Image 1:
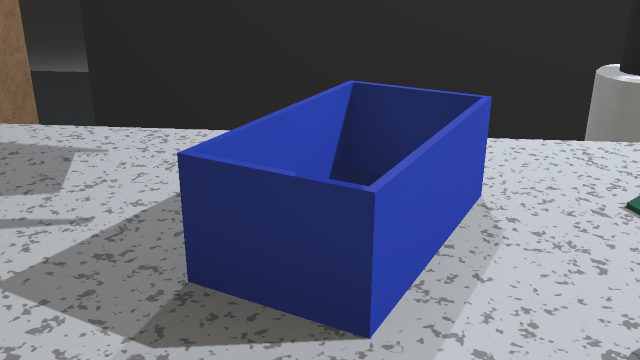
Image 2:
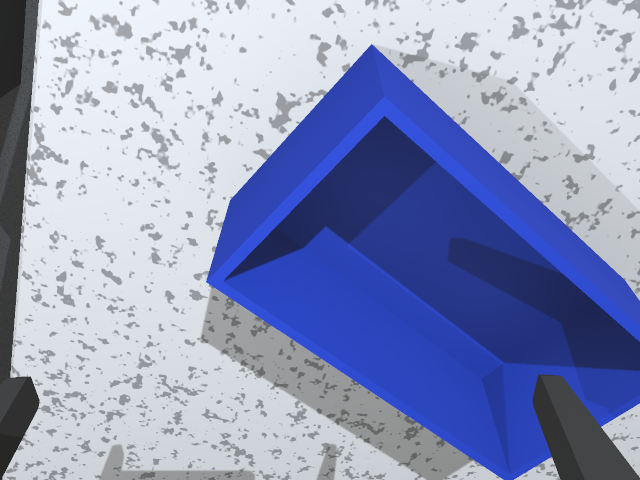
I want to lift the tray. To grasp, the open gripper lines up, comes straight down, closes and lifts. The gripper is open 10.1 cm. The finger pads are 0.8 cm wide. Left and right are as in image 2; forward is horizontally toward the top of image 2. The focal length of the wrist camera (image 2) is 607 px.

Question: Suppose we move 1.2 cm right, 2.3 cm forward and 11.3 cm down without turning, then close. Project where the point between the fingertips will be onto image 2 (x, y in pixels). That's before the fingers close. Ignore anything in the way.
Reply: [338, 94]

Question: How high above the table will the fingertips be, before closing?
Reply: 2.1 cm

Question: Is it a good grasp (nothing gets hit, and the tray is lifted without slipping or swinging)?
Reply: No.
